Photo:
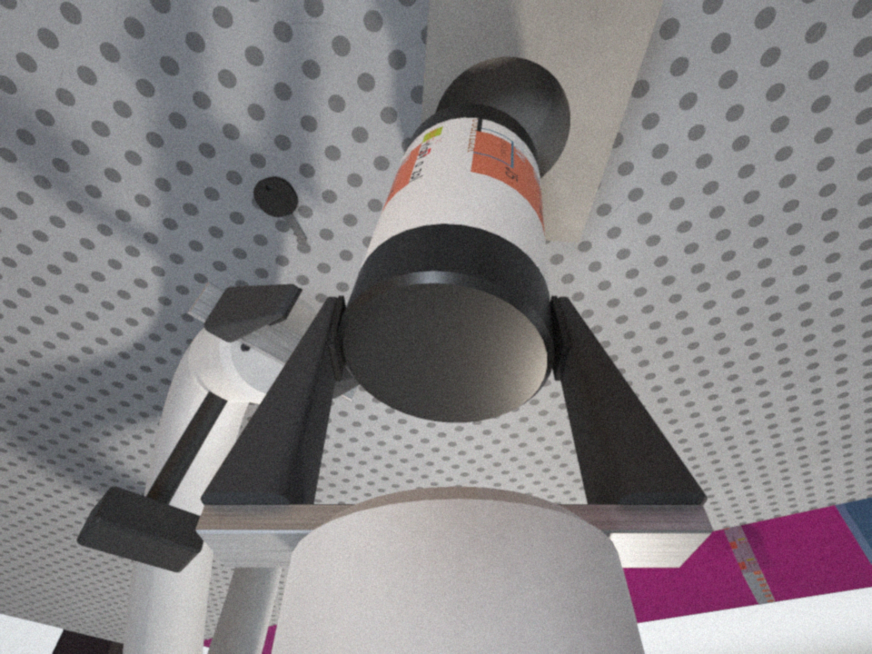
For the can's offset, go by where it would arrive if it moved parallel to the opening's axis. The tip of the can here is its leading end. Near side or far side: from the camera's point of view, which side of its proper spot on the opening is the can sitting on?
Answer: Far side
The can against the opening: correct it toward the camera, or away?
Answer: toward the camera
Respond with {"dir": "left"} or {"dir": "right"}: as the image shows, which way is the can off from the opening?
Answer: {"dir": "left"}
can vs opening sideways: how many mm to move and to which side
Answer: 16.6 mm, right
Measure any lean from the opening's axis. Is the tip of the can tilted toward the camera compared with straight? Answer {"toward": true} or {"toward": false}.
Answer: {"toward": false}
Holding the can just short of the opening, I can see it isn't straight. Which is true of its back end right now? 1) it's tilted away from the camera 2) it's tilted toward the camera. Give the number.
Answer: 2
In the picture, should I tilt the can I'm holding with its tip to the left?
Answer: Yes
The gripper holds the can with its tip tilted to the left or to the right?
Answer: The tip is tilted to the right.
